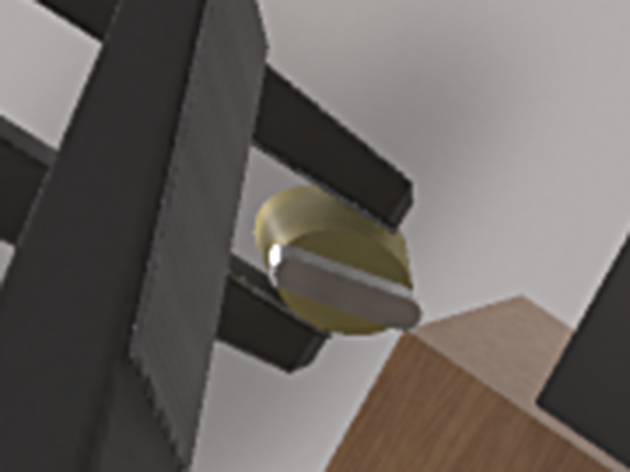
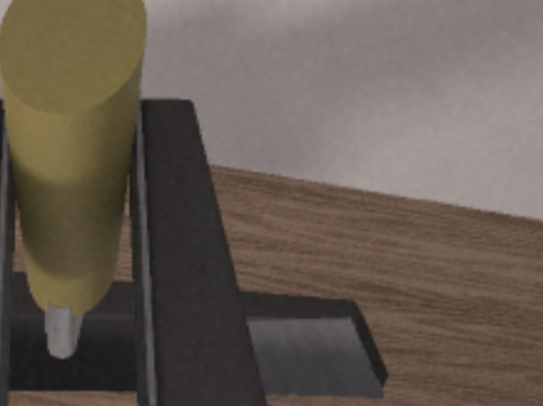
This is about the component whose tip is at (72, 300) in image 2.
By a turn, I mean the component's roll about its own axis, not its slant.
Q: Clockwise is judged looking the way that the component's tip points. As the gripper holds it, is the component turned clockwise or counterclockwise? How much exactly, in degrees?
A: 11.7° clockwise
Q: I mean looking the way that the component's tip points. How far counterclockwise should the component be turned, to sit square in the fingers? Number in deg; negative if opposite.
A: 11.7
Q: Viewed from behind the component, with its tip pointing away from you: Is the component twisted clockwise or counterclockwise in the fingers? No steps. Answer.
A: clockwise
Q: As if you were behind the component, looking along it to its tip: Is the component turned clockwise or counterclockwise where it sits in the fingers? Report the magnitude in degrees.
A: 11.7° clockwise
